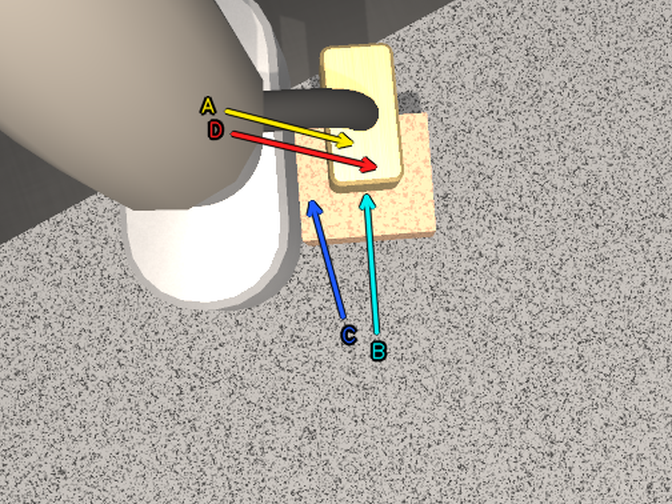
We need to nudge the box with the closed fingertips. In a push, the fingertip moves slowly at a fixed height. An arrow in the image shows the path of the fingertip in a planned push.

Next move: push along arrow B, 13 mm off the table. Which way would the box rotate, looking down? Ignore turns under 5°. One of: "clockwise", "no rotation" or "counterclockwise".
no rotation
